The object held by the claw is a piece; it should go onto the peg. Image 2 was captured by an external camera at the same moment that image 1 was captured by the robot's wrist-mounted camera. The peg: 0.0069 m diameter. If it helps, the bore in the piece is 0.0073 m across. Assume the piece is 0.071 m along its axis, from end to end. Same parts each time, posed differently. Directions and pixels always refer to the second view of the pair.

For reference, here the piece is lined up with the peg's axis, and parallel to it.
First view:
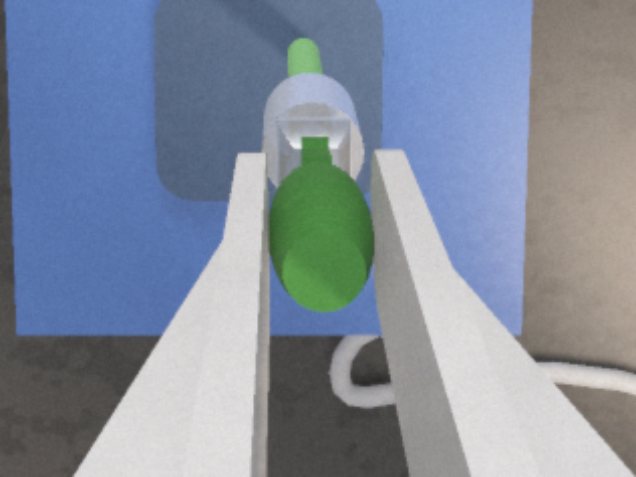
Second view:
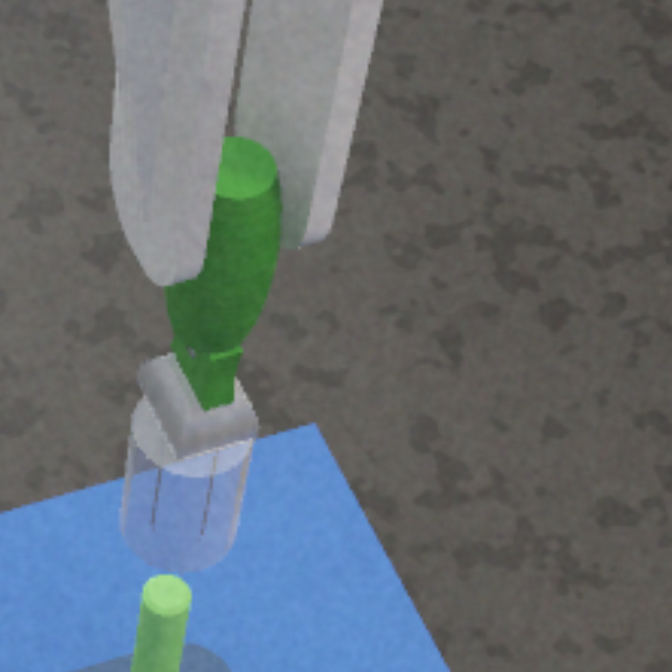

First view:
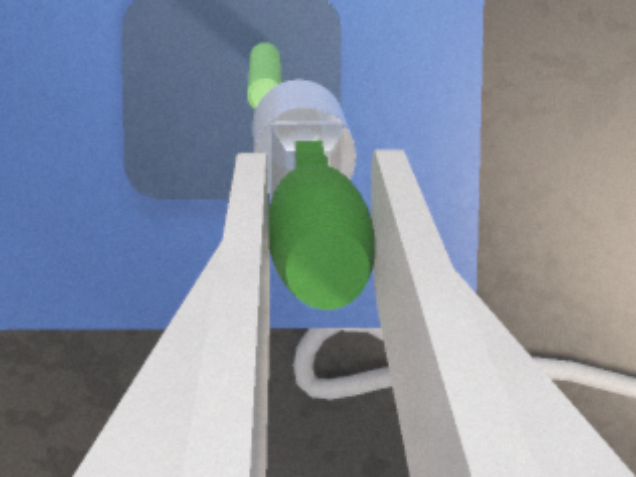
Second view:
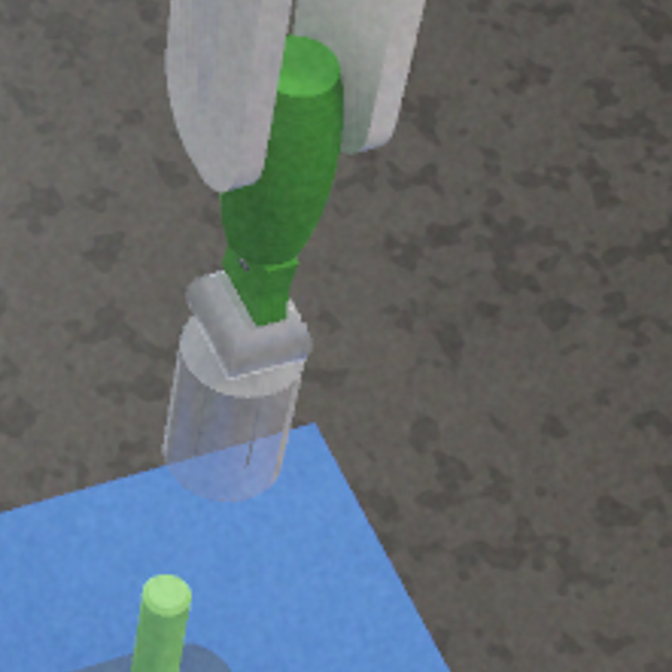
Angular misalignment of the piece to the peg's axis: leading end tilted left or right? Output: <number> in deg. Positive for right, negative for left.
-1
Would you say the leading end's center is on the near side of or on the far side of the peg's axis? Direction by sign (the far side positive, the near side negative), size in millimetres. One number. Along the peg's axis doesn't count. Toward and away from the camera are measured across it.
4.1
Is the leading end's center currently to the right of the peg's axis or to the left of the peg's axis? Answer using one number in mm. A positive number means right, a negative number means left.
4.3
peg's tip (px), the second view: [167, 591]
